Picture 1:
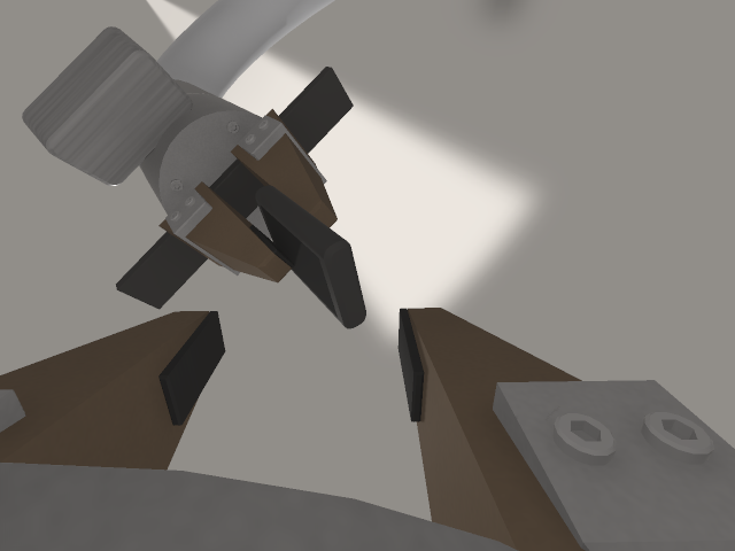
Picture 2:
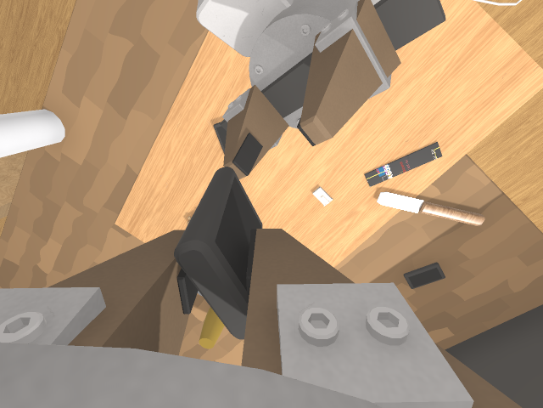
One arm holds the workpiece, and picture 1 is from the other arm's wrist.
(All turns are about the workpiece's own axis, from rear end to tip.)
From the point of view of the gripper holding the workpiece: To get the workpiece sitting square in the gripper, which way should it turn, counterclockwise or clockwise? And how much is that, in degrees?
Clockwise, 24 degrees

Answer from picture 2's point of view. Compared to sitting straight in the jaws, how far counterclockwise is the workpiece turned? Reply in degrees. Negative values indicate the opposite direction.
24

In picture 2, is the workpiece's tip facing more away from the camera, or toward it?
Away
